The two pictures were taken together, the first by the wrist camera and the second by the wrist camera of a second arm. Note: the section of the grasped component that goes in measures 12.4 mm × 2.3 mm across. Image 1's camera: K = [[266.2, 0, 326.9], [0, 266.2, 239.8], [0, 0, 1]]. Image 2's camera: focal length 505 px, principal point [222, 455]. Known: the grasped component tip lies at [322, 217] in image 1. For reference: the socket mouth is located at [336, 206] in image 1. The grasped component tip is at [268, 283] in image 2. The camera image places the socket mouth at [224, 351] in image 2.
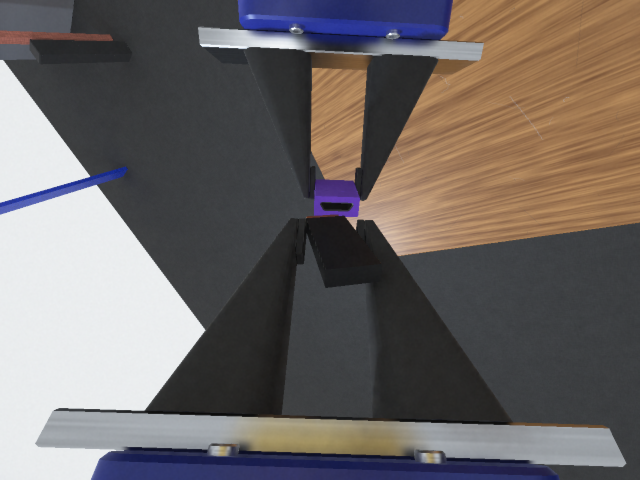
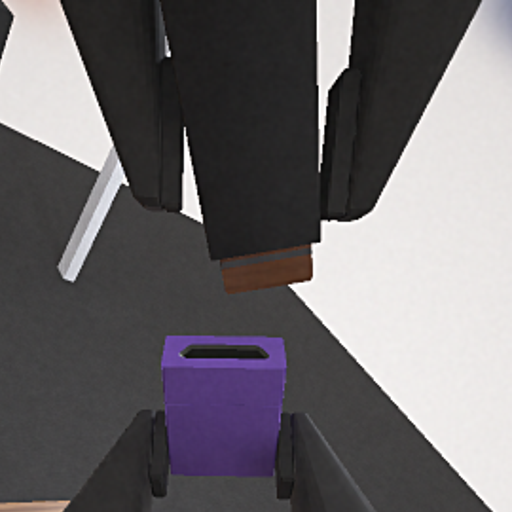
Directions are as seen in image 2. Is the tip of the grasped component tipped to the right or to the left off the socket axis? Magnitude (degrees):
Right, 10 deg
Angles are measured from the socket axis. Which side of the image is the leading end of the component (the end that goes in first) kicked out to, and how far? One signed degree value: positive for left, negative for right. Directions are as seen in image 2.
-10°
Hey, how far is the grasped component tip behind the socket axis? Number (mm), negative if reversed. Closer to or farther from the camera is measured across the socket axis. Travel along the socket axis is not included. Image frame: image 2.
+0.5
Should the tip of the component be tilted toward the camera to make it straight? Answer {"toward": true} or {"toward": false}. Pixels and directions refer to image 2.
{"toward": true}
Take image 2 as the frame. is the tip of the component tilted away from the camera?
yes
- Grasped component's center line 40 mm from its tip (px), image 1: [351, 272]
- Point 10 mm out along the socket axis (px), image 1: [338, 216]
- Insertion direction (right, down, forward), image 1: [-0.02, -0.49, 0.87]
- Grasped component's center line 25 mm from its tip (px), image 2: [245, 70]
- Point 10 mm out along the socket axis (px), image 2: [225, 291]
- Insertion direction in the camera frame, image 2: [-0.01, 0.71, 0.70]
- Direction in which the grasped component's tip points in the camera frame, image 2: [0.17, 0.65, 0.74]
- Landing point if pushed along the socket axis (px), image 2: [263, 351]
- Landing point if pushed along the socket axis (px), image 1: [322, 206]
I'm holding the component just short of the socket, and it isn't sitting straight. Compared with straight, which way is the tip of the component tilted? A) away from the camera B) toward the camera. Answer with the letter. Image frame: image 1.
A
